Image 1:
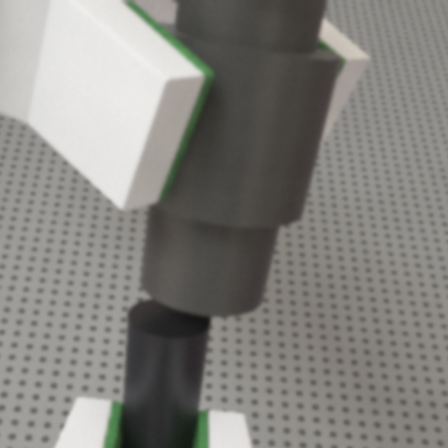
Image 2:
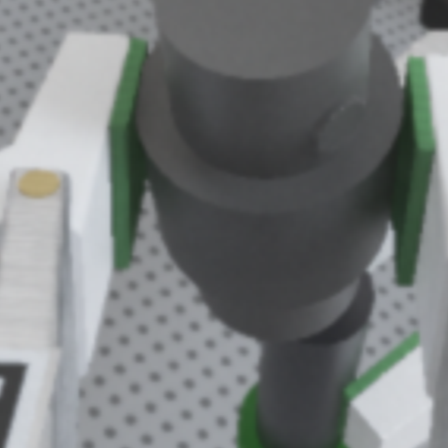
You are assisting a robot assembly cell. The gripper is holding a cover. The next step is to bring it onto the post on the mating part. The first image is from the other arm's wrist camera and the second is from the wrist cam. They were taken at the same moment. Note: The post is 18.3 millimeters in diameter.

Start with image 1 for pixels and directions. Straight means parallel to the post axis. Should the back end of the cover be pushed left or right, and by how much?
Left, 3°
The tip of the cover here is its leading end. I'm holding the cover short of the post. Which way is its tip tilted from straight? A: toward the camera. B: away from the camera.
A
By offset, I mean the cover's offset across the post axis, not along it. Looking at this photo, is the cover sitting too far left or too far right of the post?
It's sitting too far right.
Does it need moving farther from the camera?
No.
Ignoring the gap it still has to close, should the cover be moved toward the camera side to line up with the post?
Yes
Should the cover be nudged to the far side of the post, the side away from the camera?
No
